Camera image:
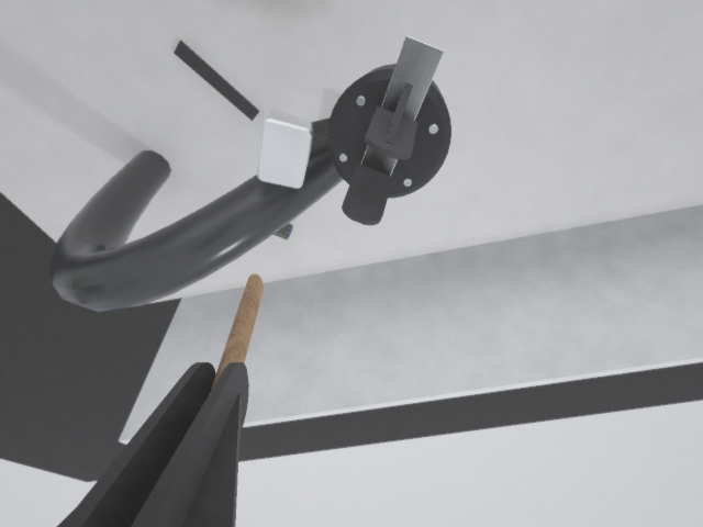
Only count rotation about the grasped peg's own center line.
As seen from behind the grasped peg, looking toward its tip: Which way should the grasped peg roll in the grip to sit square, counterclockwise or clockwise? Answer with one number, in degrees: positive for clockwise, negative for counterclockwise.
-12
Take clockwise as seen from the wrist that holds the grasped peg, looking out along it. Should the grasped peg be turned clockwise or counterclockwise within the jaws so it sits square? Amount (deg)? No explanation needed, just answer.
Counterclockwise, 12°
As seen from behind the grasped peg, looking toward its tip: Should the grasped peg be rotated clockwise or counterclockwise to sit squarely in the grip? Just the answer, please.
Counterclockwise
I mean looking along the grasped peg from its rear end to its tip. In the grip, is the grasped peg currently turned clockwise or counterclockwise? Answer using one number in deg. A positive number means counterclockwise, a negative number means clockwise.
-12
